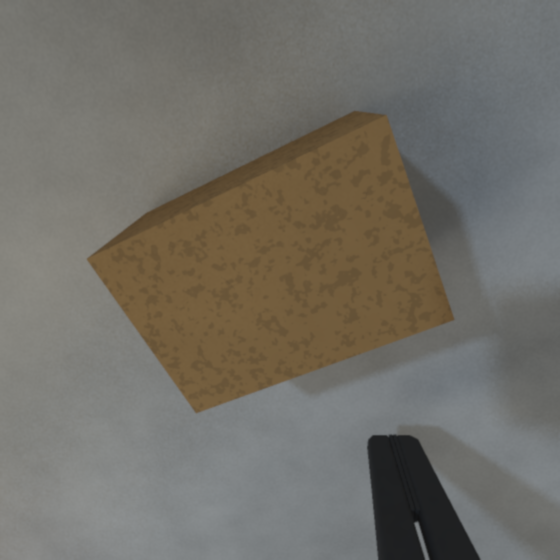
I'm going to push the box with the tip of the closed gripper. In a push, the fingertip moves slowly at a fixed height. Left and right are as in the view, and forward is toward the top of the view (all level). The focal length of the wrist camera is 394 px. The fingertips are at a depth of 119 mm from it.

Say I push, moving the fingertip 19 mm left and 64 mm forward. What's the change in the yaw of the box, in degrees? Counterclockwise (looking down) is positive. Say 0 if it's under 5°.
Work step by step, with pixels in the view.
The push goes from [391, 439] to [344, 238].
In the view, it goes mostly up.
The center of mass is at [277, 258].
The push's line passes right of the center of mass.
Pushing up, right of the center of mass, turns it counterclockwise.
Answer: 27
